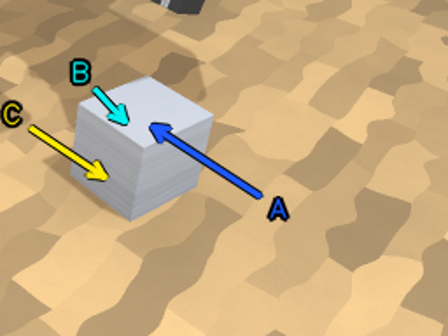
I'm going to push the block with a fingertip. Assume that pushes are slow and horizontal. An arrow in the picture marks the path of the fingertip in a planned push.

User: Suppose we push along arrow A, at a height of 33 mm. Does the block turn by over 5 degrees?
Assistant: No
